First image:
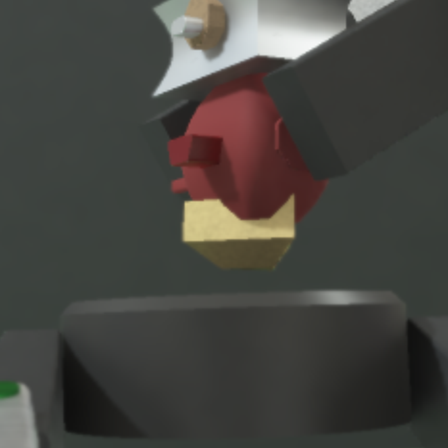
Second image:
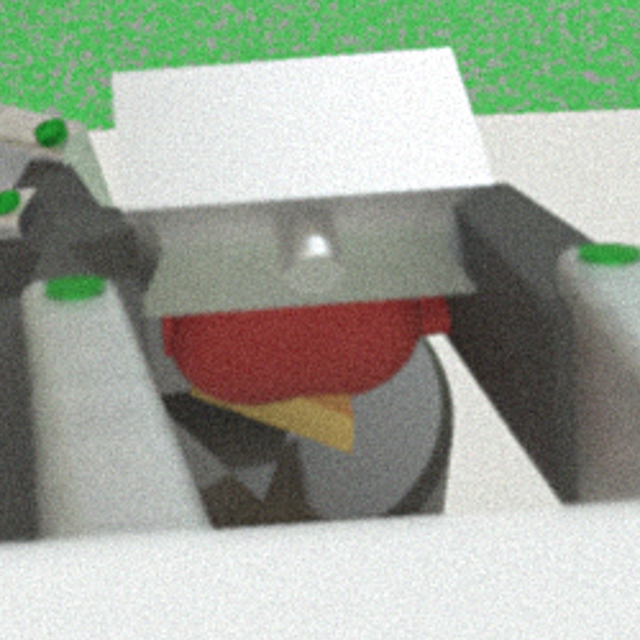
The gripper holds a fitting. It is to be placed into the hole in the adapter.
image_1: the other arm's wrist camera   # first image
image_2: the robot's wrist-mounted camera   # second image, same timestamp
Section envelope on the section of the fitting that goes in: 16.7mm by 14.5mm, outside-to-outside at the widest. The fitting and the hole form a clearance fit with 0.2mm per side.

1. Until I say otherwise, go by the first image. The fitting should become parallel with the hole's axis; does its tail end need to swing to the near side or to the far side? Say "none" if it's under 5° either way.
none
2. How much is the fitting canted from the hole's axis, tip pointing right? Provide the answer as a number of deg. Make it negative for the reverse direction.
-2
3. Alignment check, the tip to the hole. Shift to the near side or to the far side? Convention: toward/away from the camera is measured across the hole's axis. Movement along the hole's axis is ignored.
near side
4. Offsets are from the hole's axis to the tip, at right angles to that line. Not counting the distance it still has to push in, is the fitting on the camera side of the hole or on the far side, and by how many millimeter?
On the far side, 5.1 mm.
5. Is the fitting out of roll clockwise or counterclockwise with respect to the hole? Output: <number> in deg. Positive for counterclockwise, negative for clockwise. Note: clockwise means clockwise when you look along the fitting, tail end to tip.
23
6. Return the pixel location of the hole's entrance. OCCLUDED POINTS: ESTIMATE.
(260, 297)
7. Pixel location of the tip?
(255, 268)
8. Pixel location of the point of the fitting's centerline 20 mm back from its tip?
(255, 122)
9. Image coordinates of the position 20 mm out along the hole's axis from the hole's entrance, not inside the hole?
(253, 145)
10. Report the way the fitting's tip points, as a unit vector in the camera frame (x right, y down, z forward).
[-0.01, 0.99, -0.11]
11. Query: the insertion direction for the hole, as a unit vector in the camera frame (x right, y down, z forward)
[0.03, 0.99, -0.10]
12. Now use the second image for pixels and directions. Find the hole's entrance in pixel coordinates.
(240, 420)
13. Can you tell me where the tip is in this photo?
(288, 410)
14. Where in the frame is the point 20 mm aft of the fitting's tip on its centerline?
(291, 274)
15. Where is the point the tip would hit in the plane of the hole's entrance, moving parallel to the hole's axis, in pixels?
(288, 435)
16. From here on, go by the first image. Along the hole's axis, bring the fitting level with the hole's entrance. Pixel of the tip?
(257, 298)
